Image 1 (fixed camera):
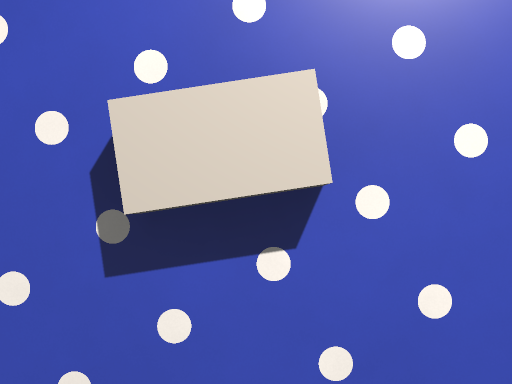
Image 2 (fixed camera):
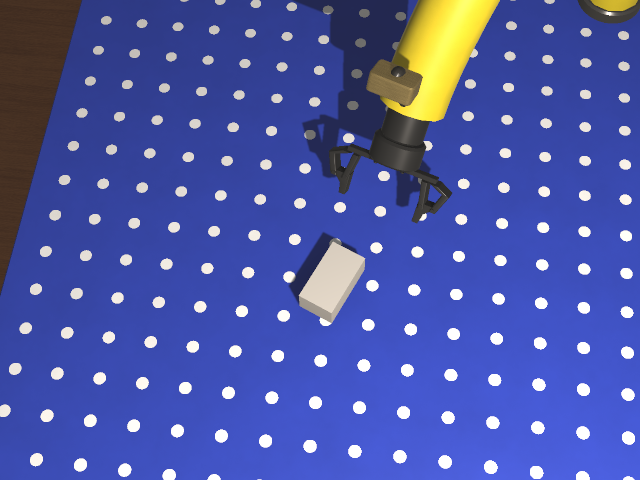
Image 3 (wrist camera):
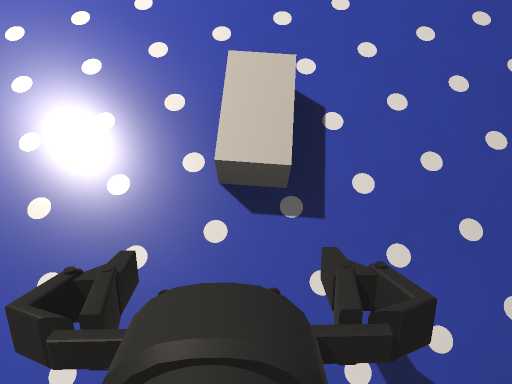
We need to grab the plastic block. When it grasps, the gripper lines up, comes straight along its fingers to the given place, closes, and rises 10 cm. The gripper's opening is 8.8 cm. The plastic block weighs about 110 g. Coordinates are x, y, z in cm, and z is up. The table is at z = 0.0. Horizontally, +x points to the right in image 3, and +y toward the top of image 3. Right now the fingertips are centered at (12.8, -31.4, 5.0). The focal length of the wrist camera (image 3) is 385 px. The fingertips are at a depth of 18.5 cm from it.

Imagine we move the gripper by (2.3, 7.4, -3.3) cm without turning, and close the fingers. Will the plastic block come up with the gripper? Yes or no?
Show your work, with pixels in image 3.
Open fingertips: (201, 160) and (340, 158)
Their height above the table: 1.7 cm
Way in: clear.
The fingers overlap it by 2.1 cm from their tips.
Width at the pads: 4.4 cm
Once gripped, the pads press on it head-on.
Weight: about 110 g
Center of mass: (257, 119)
The pads can hold that.
Answer: Yes
